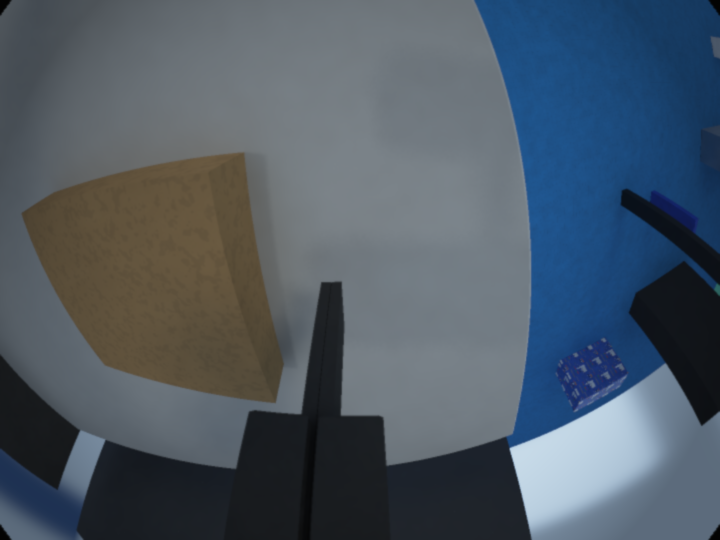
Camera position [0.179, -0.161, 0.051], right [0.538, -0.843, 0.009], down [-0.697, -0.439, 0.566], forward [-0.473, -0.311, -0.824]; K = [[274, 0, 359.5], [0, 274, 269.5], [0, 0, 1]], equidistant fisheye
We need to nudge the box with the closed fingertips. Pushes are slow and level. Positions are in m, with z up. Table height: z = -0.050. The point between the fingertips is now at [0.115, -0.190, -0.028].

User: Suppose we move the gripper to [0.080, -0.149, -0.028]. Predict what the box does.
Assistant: It slides along with almost no turn.
